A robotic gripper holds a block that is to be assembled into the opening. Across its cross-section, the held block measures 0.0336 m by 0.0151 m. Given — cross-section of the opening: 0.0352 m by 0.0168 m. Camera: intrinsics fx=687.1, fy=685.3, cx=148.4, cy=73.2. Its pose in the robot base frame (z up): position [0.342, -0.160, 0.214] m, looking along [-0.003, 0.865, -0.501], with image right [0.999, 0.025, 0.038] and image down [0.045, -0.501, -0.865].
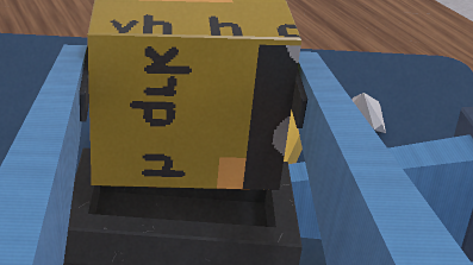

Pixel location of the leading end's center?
[183, 163]

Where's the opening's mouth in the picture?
[182, 191]

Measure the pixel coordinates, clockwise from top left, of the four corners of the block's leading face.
[97, 137], [267, 141], [279, 191], [91, 186]

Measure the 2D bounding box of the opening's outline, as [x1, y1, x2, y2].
[87, 160, 276, 227]

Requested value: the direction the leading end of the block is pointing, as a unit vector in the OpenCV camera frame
[-0.02, 0.87, 0.50]

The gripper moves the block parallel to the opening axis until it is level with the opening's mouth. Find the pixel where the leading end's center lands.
[181, 198]

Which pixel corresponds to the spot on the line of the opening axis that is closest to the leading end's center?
[185, 156]

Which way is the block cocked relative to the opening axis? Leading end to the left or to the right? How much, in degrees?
0°

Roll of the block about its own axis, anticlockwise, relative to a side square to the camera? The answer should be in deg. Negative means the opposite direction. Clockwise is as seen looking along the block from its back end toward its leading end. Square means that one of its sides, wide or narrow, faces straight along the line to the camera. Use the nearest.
4

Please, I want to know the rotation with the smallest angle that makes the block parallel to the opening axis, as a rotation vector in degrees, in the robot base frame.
[0, 0, 0]

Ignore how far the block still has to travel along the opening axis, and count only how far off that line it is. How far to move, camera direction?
2 mm away from the camera.

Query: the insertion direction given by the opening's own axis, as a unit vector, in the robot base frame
[0.01, 0.00, -1.00]

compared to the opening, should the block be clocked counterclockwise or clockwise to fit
clockwise

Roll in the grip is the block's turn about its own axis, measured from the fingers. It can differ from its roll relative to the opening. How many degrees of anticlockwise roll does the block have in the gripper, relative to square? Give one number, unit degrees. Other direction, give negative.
0

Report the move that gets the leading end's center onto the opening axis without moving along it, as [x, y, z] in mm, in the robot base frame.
[0.3, 2.1, 0.0]
